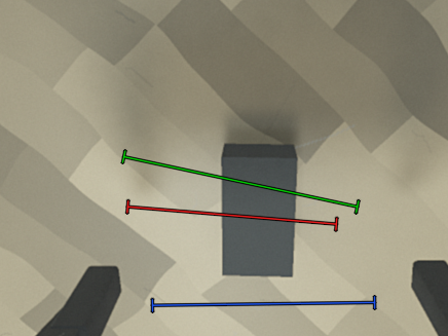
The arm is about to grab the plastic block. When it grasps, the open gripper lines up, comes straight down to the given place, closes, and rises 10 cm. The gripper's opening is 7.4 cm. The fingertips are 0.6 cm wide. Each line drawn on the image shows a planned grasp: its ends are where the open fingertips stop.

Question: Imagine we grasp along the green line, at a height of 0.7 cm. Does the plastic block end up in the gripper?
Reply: Yes
